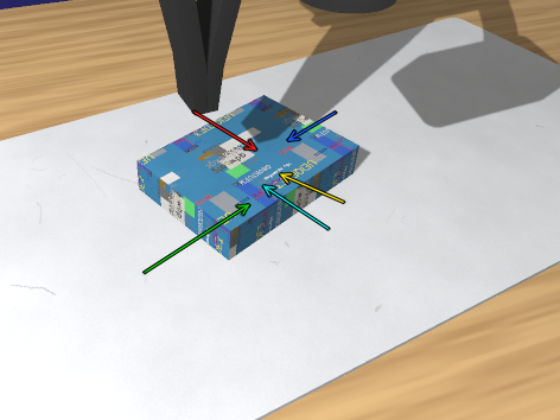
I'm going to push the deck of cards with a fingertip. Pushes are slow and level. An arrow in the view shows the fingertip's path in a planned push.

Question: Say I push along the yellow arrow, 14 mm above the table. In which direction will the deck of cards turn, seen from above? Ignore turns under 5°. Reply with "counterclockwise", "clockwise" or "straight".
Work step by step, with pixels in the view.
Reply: The push goes from [343, 202] to [281, 174].
In the view, it goes mostly left.
The center of mass is at [248, 167]. Projected to the push's height, it's at [249, 160].
The push's line passes through the center of mass.
Pushing left, through the center of mass, slides it with almost no turn.
Answer: straight
